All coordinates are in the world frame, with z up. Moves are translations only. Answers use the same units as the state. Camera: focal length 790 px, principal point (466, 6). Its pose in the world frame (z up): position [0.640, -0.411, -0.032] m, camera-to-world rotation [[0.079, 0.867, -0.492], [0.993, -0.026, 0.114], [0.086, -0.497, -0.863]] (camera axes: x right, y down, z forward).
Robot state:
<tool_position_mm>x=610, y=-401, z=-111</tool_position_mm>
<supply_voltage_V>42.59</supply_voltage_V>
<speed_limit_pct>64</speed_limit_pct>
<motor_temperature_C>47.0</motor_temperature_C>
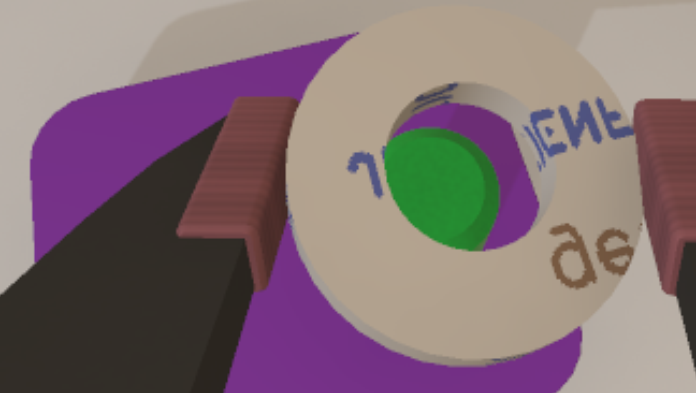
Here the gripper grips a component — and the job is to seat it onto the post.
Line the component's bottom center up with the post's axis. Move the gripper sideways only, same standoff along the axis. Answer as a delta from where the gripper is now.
x=-2, y=-2, z=0
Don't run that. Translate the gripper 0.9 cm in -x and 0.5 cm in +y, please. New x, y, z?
x=601, y=-396, z=-111
